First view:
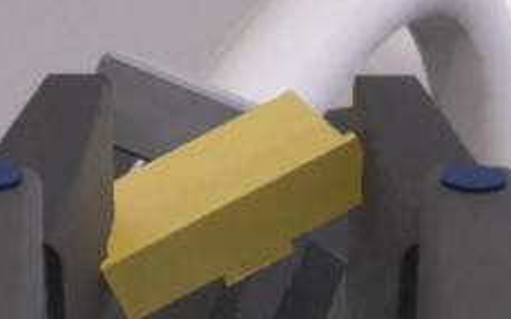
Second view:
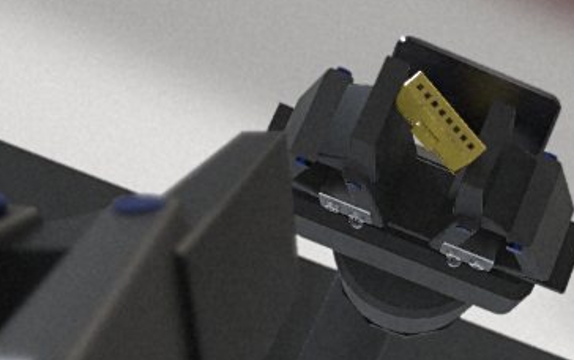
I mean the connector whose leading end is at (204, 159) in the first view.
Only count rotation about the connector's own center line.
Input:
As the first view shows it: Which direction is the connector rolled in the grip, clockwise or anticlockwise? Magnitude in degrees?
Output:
27° anticlockwise

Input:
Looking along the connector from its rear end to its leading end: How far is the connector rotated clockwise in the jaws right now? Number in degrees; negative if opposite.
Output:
-27

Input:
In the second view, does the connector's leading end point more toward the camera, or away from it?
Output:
Toward

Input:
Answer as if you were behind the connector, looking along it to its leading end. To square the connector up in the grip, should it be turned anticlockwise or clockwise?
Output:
Clockwise
